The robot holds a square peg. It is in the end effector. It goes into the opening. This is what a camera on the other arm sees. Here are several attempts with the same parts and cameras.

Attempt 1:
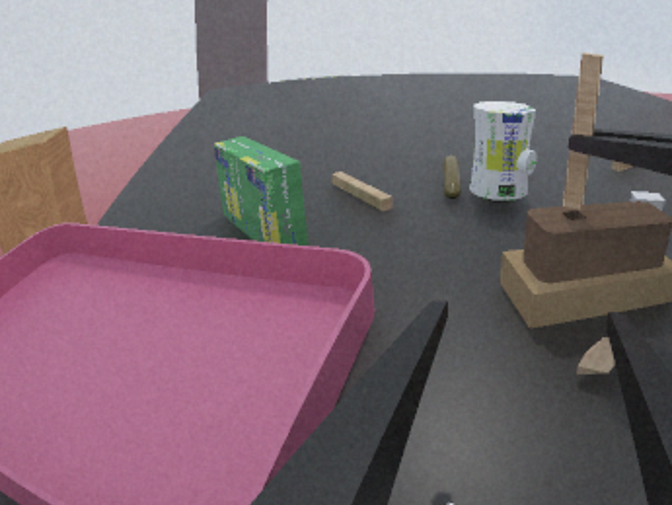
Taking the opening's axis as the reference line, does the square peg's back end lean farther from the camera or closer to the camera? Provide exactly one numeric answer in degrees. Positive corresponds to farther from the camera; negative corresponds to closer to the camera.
-1
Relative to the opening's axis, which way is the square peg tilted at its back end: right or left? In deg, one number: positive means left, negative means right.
0
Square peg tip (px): (572, 204)
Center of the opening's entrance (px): (574, 215)
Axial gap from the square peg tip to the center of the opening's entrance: 5 mm

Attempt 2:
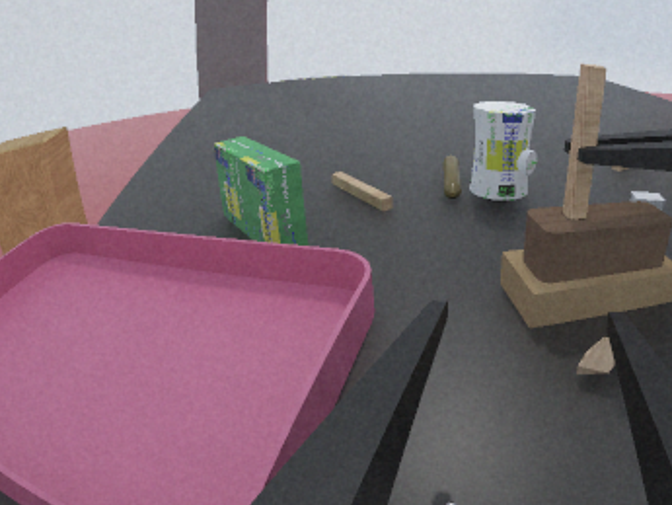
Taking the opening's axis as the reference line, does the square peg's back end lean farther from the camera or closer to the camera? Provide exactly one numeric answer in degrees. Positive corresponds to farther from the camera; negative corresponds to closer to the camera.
0
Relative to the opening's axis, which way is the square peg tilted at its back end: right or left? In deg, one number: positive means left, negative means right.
0
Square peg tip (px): (574, 214)
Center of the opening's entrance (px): (574, 215)
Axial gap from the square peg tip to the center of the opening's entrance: 0 mm
